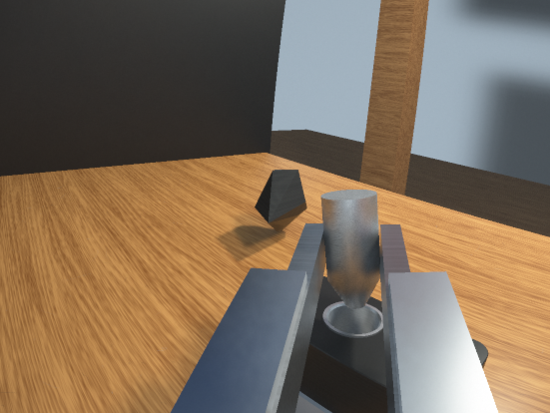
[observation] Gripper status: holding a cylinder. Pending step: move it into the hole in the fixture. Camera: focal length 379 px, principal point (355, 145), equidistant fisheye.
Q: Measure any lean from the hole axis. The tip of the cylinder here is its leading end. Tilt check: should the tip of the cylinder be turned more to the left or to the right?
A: left
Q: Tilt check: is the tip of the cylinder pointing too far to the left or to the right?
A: right
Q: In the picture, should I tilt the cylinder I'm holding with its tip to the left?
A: Yes
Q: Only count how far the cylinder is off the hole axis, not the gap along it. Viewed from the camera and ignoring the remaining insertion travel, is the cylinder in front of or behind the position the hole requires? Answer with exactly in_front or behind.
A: in_front
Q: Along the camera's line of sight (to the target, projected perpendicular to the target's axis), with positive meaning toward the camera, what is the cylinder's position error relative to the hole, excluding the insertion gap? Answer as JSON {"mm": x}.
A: {"mm": 2}
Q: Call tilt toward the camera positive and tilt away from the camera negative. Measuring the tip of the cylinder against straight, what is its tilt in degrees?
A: +5.3°
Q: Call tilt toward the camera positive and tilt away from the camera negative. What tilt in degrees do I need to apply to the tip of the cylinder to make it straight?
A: -5.3°
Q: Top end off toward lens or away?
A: away
